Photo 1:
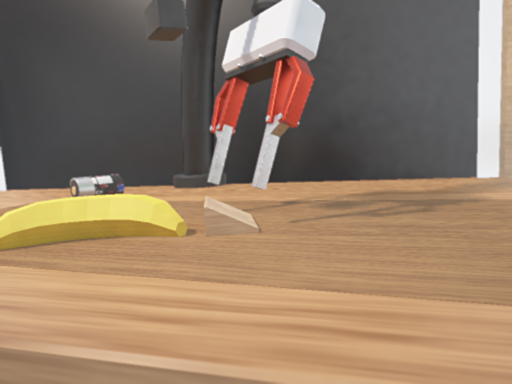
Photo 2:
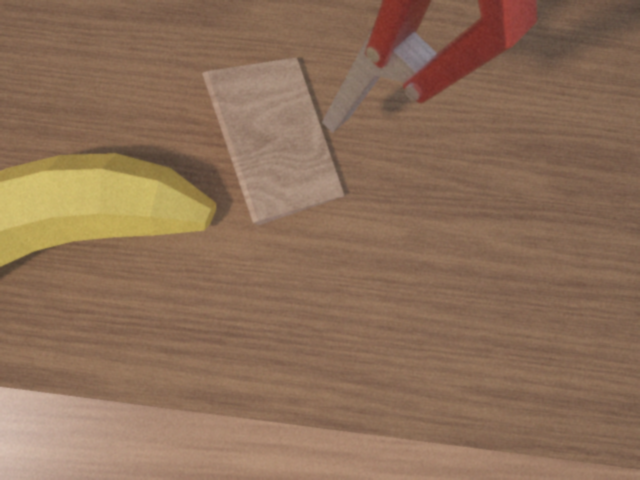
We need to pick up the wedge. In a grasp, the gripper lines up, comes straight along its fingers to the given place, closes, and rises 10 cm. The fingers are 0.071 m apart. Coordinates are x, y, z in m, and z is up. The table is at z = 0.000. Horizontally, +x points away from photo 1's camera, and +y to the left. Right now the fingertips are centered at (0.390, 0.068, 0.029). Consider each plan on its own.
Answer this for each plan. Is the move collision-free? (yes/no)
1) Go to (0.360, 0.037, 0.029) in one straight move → yes
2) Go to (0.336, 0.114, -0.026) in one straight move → no
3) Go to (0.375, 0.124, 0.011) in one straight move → no
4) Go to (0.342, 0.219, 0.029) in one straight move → yes
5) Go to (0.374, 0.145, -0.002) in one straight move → no
